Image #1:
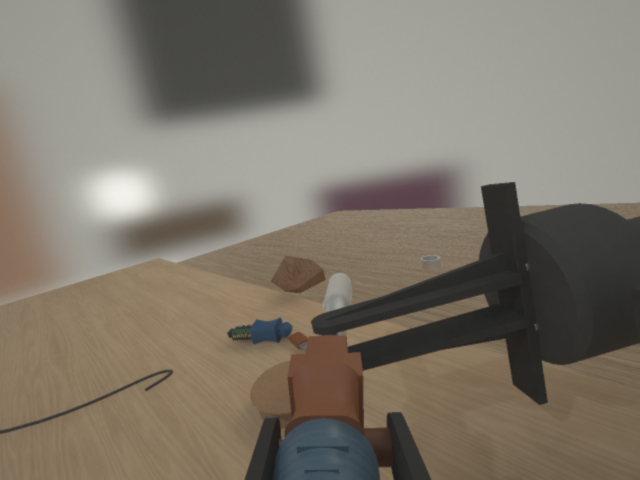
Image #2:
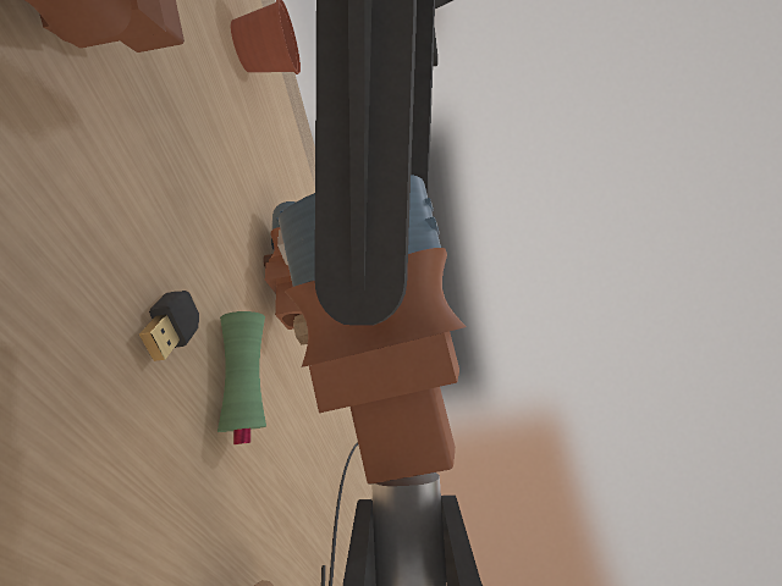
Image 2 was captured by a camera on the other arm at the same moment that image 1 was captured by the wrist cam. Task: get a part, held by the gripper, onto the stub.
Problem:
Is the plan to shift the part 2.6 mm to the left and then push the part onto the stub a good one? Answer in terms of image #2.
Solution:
No. Swing the part's rear end 11° to the right, pivoting on its leading end. Twist it 11° anticlockwise, as seen from its rear end. Then make that move, and push it straight on.
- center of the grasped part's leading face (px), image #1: (328, 356)
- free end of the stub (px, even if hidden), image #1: (329, 357)
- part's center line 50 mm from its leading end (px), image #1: (327, 455)
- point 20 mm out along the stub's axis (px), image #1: (326, 381)
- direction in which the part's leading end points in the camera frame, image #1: [0.03, -0.33, 0.94]
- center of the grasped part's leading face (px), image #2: (413, 465)
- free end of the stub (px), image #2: (405, 477)
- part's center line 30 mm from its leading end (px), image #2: (388, 360)
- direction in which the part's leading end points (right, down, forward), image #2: [0.24, 0.96, -0.12]
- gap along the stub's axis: 3.1 mm
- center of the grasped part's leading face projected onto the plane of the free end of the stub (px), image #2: (414, 476)
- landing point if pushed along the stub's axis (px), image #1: (328, 353)
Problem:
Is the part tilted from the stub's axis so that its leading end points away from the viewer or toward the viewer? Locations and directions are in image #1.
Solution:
toward
